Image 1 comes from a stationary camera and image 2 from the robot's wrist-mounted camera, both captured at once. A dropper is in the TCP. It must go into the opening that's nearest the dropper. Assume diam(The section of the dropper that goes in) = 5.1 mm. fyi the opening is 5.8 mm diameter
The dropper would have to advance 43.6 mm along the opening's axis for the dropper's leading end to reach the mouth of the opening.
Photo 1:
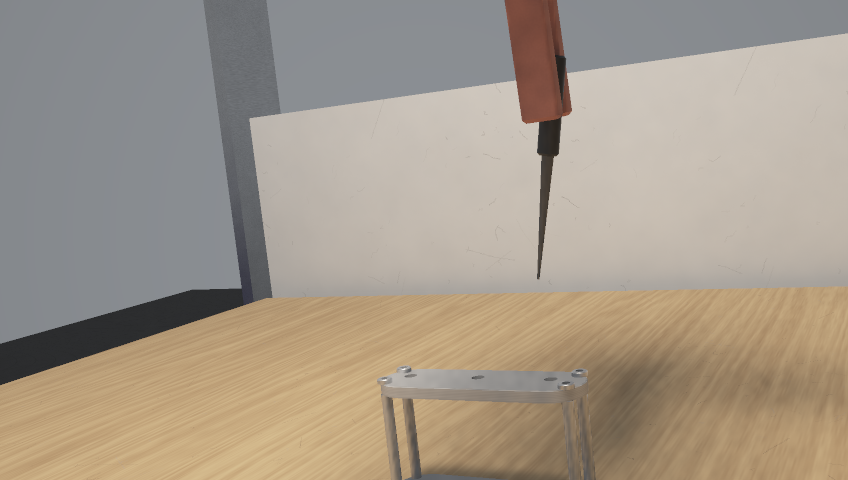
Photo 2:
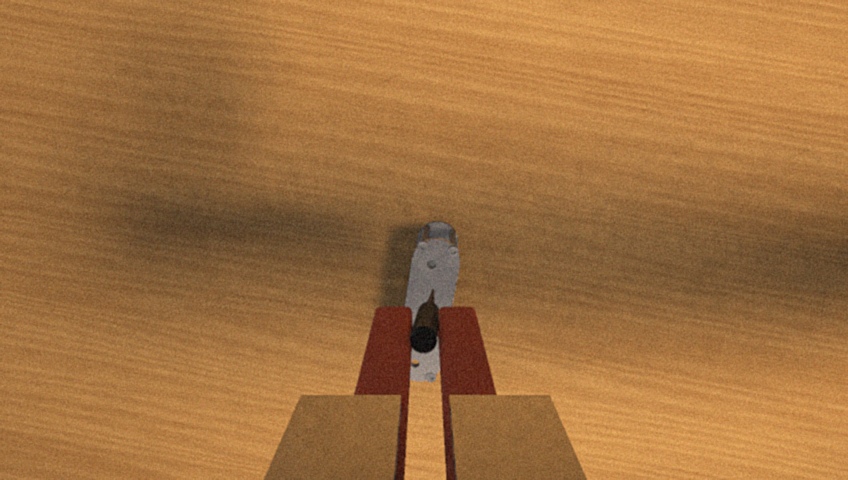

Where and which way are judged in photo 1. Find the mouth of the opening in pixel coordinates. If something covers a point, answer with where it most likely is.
[550, 379]
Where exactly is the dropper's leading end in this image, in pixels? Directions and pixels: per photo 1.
[538, 279]
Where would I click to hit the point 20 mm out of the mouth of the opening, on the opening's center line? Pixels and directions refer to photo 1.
[546, 333]
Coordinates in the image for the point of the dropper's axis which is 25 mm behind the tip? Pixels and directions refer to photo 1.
[542, 219]
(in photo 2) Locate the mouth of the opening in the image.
[431, 264]
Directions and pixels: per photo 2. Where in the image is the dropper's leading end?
[433, 289]
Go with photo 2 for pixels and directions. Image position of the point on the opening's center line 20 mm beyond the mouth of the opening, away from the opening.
[430, 274]
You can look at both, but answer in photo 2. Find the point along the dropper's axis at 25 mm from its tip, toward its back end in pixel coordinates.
[431, 299]
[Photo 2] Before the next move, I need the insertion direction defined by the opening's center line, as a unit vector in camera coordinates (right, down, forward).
[0.05, -0.24, 0.97]
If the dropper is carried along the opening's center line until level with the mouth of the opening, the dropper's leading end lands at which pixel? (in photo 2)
[435, 265]
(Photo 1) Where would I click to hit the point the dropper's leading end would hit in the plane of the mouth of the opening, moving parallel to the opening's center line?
[548, 380]
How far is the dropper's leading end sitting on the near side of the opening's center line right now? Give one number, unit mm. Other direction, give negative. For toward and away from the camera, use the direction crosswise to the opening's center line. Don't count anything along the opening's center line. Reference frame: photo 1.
2
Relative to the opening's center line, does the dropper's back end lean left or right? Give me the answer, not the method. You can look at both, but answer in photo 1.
right
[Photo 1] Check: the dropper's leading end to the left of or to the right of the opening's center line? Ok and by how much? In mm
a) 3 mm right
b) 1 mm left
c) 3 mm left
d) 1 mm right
b
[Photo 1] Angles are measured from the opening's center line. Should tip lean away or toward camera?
toward
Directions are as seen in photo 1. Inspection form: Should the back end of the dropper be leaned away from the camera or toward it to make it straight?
The back end should be leaned 2° away from the camera.
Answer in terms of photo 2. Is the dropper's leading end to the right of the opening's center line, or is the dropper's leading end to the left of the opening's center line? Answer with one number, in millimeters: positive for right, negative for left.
2
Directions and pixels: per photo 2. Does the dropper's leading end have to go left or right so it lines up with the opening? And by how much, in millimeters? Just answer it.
2 mm left
